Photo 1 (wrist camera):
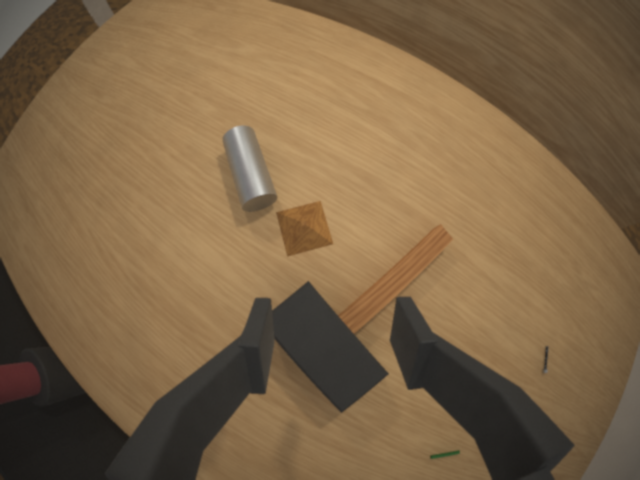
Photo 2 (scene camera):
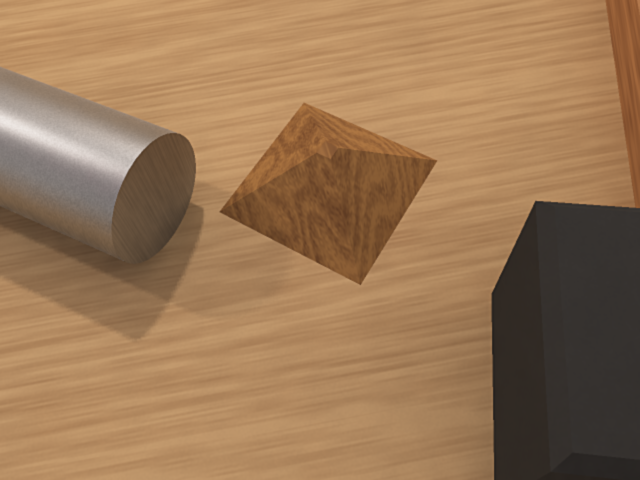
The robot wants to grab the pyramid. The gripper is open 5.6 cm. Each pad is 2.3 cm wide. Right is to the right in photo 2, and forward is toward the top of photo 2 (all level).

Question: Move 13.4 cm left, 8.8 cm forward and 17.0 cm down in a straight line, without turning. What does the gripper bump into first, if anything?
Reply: The steel rod
